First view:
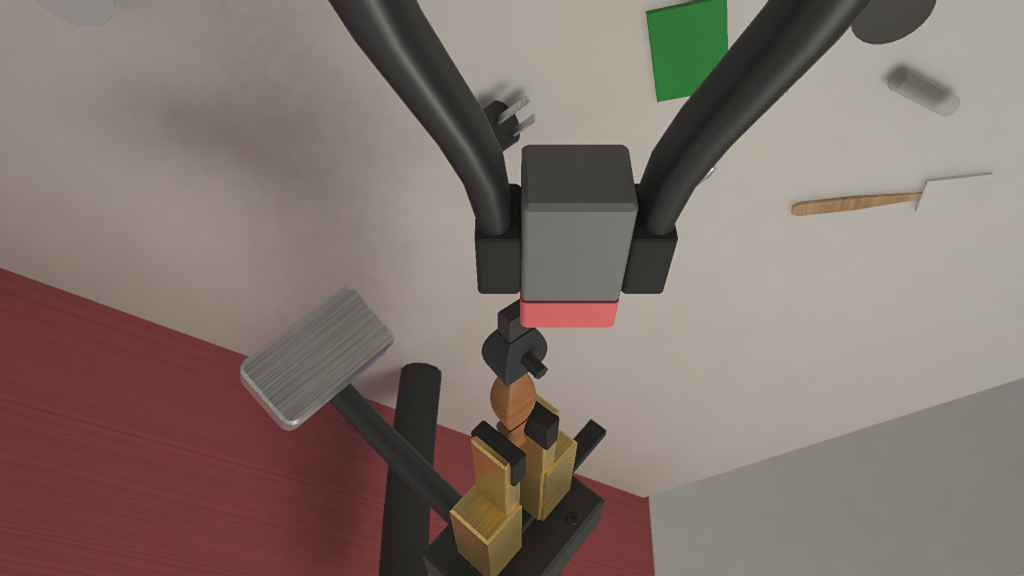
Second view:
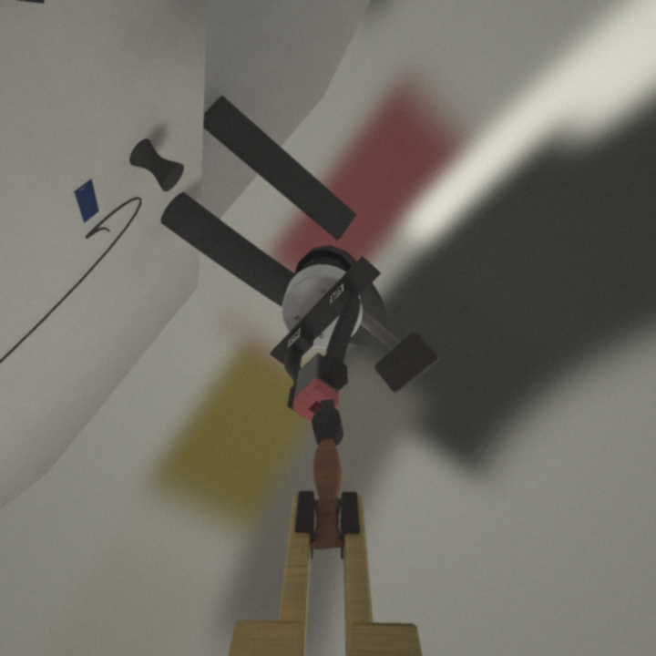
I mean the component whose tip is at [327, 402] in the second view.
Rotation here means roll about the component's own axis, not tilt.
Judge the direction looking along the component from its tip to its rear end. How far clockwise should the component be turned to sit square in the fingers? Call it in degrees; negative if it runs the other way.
-11
